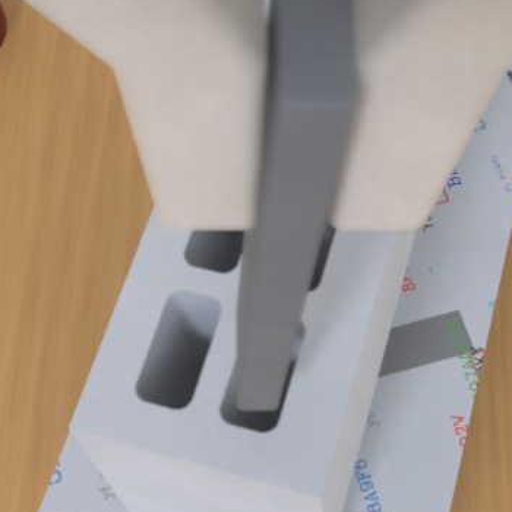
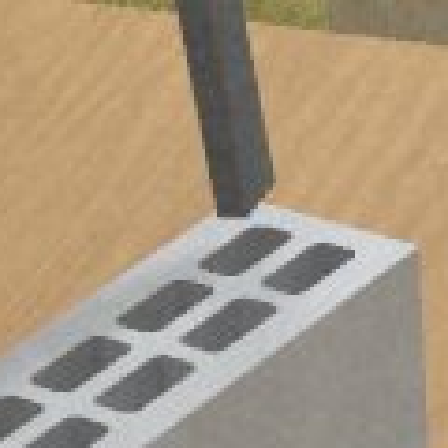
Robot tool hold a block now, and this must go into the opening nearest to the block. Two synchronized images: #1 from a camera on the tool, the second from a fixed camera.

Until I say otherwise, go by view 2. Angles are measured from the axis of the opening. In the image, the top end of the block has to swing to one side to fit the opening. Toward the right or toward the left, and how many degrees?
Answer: Toward the right, 6°

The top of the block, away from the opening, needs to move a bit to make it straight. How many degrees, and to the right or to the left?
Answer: 6° to the right

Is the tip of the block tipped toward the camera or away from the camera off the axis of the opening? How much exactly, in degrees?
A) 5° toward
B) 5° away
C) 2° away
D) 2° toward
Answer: A

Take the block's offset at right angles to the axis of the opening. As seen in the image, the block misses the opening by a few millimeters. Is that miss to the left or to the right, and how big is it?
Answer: To the right, 1 mm

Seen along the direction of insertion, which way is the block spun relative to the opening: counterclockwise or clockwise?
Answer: It's spun counterclockwise.

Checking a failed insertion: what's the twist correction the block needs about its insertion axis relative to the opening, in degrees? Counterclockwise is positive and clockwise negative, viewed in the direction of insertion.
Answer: -17°

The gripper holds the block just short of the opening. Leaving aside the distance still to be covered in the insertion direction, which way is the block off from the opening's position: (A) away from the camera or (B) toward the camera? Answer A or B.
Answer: A

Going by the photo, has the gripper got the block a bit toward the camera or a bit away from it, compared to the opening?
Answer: A bit away from the camera, 1 mm.
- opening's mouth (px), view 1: (263, 369)
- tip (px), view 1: (256, 356)
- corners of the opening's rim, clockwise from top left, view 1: (252, 306), (309, 320), (274, 436), (215, 420)
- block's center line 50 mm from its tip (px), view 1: (287, 179)
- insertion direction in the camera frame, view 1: [0.09, 0.44, 0.89]
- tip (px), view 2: (246, 200)
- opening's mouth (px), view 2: (245, 250)
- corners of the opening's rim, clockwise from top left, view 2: (192, 266), (256, 222), (298, 234), (234, 278)
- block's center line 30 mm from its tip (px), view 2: (215, 33)
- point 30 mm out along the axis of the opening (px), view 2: (232, 89)
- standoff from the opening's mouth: 9 mm
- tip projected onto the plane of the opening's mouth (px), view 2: (250, 246)
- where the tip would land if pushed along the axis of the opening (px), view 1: (260, 379)
